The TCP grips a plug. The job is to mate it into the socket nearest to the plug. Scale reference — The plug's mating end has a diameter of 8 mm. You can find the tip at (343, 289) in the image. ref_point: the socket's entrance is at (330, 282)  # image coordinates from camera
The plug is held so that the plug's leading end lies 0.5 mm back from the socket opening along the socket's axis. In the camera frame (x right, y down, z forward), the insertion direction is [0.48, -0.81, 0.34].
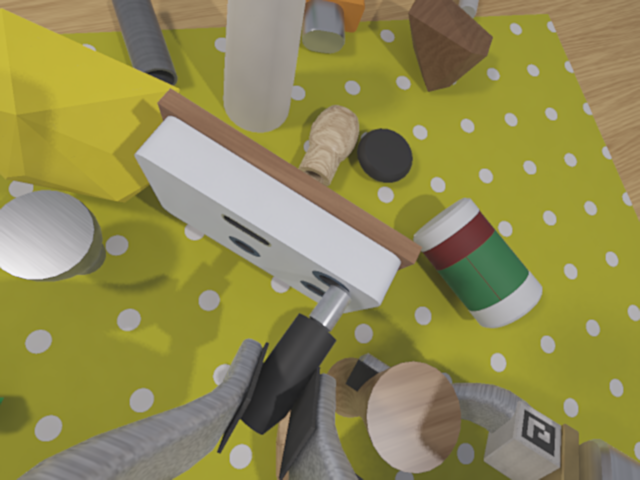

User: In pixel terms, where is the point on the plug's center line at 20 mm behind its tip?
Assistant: (305, 343)

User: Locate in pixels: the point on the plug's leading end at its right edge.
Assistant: (350, 295)

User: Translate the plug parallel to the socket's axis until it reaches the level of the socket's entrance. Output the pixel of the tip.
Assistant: (343, 288)

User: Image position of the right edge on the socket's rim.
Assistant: (342, 288)

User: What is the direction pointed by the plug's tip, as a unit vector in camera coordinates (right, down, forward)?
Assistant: [0.57, -0.76, 0.32]

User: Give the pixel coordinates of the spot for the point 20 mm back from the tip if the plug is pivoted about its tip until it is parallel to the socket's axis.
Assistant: (311, 347)

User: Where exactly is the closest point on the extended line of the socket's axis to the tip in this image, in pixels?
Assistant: (329, 283)

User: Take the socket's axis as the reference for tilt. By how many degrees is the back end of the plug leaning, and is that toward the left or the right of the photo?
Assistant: 6°, toward the left.

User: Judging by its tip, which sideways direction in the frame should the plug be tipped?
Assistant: Left

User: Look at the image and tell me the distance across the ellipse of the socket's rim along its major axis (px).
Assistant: 27

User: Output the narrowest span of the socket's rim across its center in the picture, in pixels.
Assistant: 6
